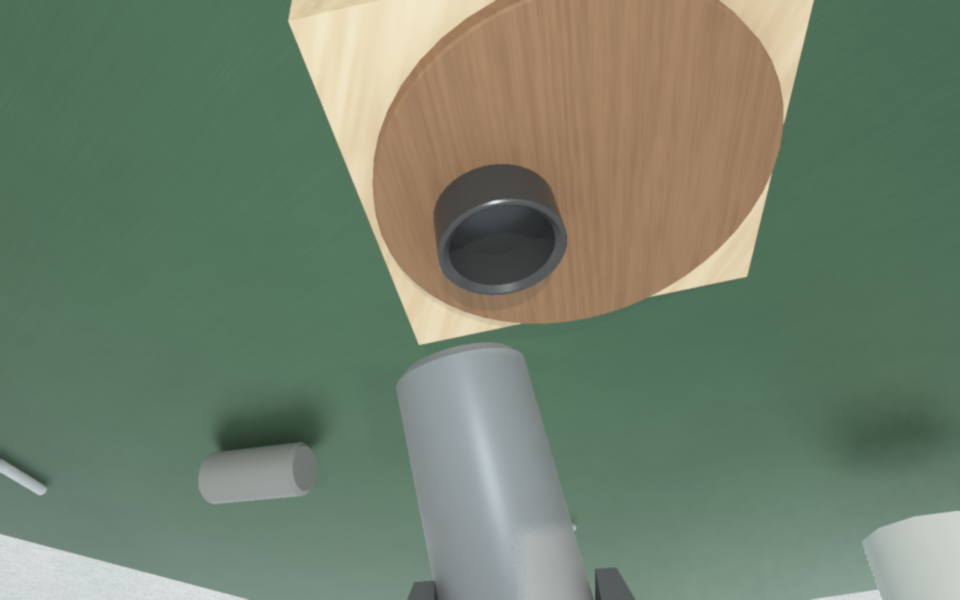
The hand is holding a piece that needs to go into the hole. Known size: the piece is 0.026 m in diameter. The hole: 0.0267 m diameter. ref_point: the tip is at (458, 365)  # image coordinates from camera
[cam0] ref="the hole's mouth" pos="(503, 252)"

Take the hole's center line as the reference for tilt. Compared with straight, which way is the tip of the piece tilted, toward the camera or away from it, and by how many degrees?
Toward the camera, 18°

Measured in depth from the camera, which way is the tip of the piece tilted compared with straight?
Toward the camera

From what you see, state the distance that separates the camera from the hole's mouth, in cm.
15.1 cm

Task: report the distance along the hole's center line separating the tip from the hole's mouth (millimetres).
34.9 mm

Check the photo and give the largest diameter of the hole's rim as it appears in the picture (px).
109 px

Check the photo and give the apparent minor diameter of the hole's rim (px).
77 px

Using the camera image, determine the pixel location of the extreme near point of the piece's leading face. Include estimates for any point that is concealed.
(453, 347)

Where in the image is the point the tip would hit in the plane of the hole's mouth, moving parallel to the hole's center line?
(442, 246)

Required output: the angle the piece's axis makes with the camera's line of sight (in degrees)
72°

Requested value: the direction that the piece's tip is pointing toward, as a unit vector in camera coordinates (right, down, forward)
[-0.24, -0.88, 0.40]

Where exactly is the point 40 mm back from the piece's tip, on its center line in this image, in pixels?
(509, 578)

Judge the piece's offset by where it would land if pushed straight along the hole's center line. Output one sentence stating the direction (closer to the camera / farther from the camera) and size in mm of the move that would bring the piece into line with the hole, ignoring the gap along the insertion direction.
Move it 5.4 mm farther from the camera.

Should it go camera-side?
No.

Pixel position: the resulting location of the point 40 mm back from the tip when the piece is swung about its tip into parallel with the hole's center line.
(485, 571)

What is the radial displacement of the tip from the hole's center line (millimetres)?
15.1 mm
